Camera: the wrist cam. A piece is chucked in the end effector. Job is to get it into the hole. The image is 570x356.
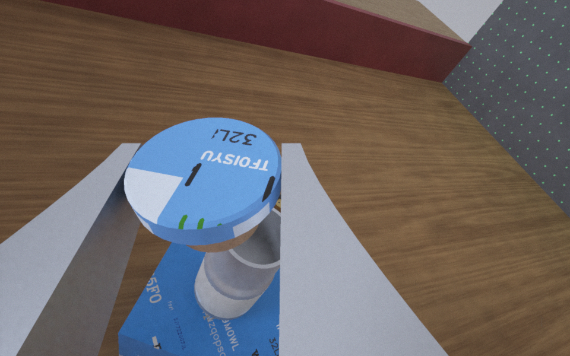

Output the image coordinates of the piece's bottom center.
(218, 213)
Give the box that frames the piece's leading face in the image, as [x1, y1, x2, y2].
[174, 181, 261, 252]
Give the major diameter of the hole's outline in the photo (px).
67 px
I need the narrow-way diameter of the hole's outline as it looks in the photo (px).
56 px
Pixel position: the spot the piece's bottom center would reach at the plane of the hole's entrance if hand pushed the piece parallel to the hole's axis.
(201, 257)
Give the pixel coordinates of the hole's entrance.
(259, 232)
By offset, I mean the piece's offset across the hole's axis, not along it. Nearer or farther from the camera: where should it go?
farther
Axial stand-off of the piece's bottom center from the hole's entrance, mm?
32 mm
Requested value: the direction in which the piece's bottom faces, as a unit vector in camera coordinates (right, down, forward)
[0.00, 0.68, 0.74]
